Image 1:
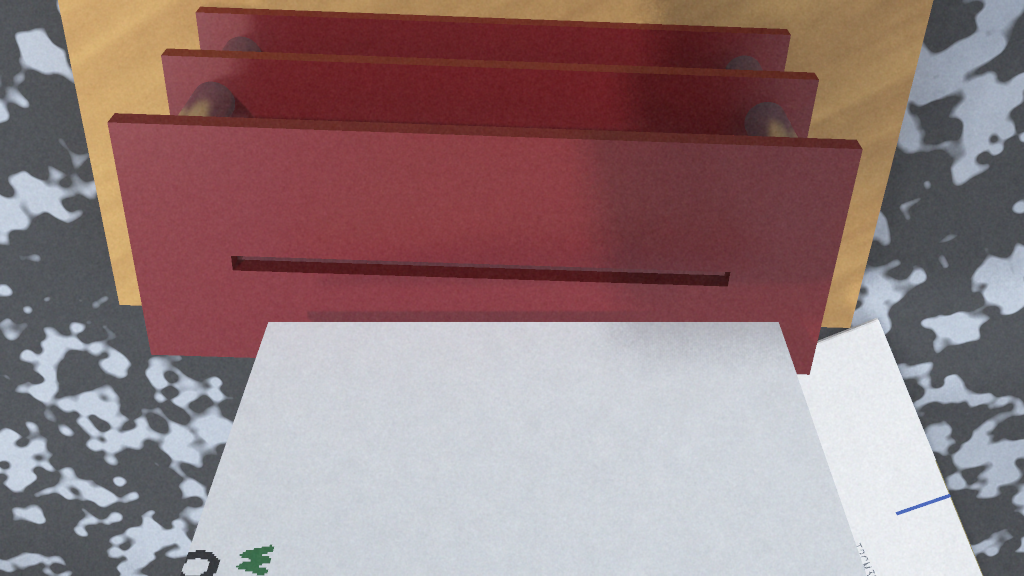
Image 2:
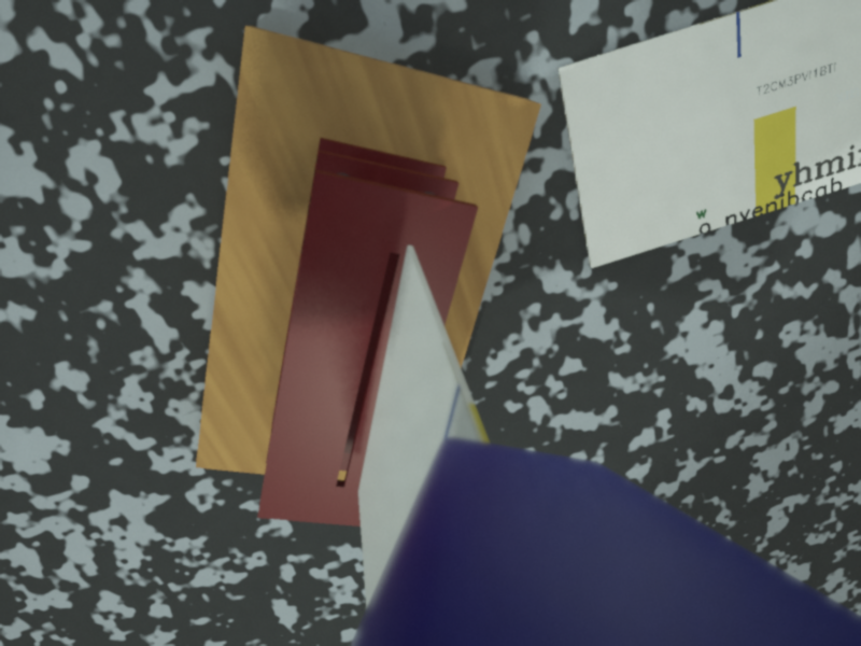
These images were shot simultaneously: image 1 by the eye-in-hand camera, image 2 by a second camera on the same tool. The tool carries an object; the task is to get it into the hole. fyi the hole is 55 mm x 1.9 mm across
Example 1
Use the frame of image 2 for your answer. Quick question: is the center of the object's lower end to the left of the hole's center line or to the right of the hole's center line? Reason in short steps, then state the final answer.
Tip at [382, 379], hole at [365, 380]
Gap along the axis ≈ 6.9 mm
Pushed straight in, it lands at [380, 361]
Its miss has a component of 17.1 px right
Scale that way ≈ 5.02 px/mm
Offset = 17.1 / 5.02 = 3.4 mm
Answer: right
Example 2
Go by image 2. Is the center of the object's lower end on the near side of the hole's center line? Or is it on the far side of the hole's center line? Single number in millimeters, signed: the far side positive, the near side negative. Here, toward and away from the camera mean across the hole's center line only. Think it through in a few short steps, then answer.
Image 2: tip at [382, 379], hole at [365, 380]
Image 1: tip at [523, 324], hole at [481, 271]
Let g be the gap along the axis, d the offset away from image 2's camera, and s the offset to the right in image 2
s ≈ 3.4 mm
In image 2 it looks 0.2 mm out along the axis: 0.52 g + 0.85 d - 0.02 s = 0.2
In image 1 it looks 4.7 mm across the axis (right is positive): -0.94 d + 0.33 s = 4.7
Solving: g = 6.7 mm, d = -3.8 mm
Answer: -3.8
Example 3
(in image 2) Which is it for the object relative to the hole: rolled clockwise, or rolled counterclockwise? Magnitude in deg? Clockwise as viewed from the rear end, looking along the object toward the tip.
2° counterclockwise
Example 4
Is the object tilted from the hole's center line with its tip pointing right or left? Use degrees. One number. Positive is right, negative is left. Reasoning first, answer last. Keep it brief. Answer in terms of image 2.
Tip at [382, 379]
30 mm back along its center line: [400, 487]
If it were straight, that would be at [397, 487]
The difference has a component of 2.2 px right
At about 6.91 px/mm, that's 2.2 / 6.91 = 0.3 mm
Its rear end leans asin(0.3 / 30) = 1° that way, so its tip points left
Answer: -1
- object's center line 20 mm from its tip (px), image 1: [523, 452]
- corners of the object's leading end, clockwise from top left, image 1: [281, 320], [765, 320], [763, 327], [283, 327]
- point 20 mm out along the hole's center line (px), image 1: [475, 383]
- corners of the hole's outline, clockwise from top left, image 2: [389, 254], [399, 256], [344, 485], [336, 484]
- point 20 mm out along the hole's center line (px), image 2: [370, 440]
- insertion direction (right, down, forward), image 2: [-0.14, -0.44, 0.89]
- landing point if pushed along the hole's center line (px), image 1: [523, 288]
